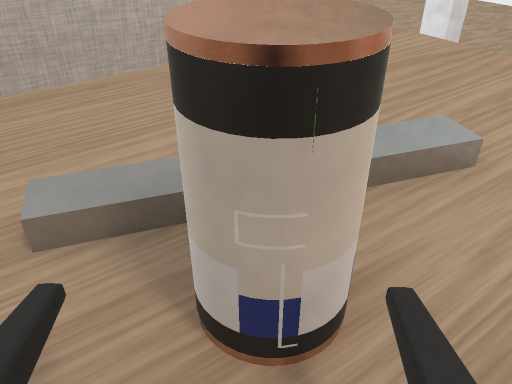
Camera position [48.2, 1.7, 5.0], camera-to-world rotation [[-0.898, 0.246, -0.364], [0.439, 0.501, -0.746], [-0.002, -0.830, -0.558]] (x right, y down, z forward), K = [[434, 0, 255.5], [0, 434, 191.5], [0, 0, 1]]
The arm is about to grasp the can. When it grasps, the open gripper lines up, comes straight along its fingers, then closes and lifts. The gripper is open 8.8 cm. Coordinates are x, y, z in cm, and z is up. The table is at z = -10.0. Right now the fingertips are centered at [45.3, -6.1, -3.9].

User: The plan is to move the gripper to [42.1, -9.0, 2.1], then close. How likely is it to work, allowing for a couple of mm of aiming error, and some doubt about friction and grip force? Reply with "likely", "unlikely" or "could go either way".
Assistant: could go either way

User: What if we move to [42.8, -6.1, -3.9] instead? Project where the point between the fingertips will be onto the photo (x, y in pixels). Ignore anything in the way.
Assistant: [303, 263]

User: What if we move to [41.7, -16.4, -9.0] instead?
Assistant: [217, 208]

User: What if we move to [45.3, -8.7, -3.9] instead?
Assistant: [193, 236]

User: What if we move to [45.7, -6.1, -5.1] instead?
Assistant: [214, 325]
